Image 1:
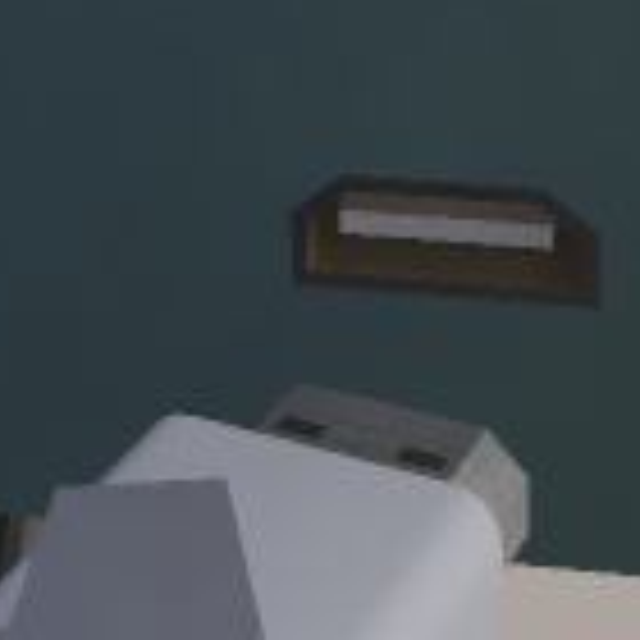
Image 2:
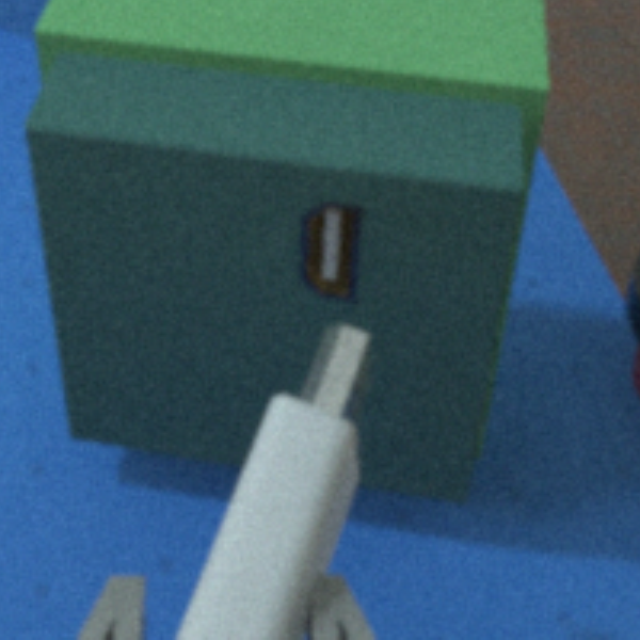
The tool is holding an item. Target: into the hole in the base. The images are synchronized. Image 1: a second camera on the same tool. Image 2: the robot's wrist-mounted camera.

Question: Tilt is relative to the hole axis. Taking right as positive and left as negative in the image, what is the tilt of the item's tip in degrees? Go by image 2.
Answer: 13.3°
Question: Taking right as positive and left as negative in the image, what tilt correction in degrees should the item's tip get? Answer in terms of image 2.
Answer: -13.3°
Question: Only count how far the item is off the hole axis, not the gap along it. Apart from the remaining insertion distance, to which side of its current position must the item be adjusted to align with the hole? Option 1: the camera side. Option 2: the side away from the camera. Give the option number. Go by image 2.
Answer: 1
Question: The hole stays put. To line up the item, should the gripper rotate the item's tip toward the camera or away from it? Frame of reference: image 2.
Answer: Rotate the tip 15.1° away from the camera.
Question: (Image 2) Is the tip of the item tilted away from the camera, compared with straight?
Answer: No
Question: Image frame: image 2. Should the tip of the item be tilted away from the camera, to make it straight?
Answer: Yes
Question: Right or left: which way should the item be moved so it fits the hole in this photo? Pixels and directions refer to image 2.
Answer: left
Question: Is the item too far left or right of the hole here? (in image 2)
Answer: right
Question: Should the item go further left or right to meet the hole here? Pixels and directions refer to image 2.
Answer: left
